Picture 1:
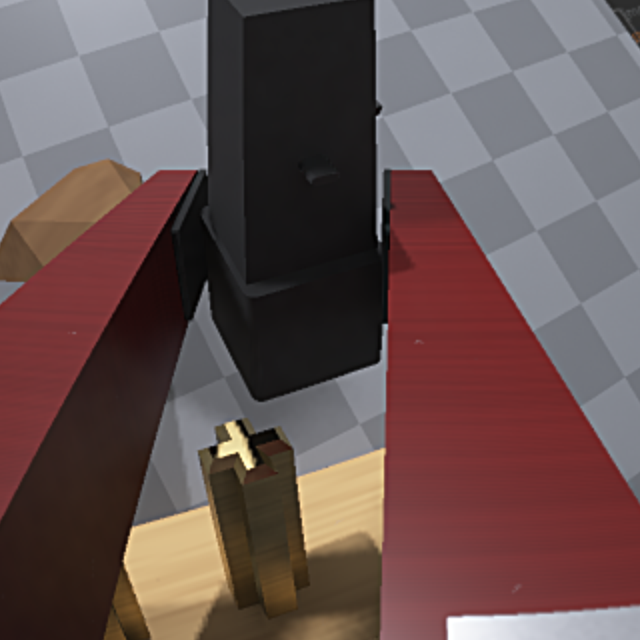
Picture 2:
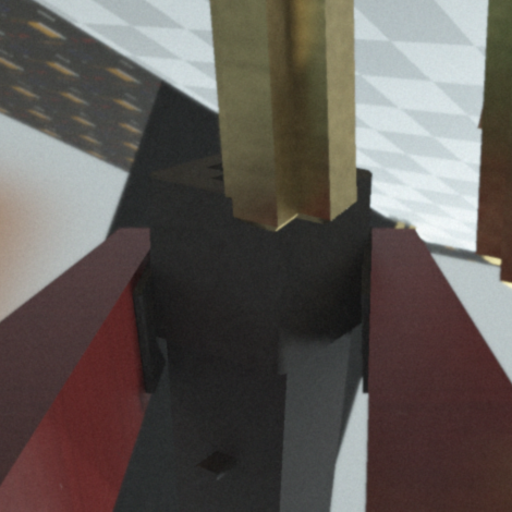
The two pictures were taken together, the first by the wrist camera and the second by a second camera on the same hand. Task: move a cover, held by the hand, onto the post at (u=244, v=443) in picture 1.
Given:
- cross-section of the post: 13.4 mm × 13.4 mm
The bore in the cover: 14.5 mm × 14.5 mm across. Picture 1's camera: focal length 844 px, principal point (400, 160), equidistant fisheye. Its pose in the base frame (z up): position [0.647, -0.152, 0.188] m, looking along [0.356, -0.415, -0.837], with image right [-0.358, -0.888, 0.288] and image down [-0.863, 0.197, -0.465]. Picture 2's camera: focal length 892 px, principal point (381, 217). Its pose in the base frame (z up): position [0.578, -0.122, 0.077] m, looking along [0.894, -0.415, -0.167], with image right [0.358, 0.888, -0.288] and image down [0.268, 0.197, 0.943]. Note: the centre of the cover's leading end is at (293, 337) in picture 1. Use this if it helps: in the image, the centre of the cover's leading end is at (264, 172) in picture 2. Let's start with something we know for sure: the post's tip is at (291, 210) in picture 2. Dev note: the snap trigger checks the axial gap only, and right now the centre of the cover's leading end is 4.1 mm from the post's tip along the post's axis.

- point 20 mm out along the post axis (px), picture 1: (228, 337)
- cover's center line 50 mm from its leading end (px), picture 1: (289, 64)
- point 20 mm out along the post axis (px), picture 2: (298, 361)
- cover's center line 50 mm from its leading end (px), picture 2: (256, 495)
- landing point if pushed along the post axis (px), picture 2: (262, 143)
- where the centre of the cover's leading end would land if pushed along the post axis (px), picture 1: (295, 357)
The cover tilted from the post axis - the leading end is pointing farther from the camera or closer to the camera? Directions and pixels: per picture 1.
farther
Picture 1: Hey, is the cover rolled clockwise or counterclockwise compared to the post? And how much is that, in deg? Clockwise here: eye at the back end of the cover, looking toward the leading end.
counterclockwise, 1°
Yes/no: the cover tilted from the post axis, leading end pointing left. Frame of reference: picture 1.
yes
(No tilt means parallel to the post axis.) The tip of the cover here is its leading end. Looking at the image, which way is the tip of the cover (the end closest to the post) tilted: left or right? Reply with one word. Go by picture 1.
left
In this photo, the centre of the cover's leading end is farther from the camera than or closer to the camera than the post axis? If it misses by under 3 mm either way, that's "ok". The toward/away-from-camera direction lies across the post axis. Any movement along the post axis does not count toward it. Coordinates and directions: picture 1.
farther
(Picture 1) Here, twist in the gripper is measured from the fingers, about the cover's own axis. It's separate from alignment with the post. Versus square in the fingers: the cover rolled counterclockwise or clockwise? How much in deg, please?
counterclockwise, 28°
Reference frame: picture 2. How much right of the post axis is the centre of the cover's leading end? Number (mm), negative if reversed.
-2.9
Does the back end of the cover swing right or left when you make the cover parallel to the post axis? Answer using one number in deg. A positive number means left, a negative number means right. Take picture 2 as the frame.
-5
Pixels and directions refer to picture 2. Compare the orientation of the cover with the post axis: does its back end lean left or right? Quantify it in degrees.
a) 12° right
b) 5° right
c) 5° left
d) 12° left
c
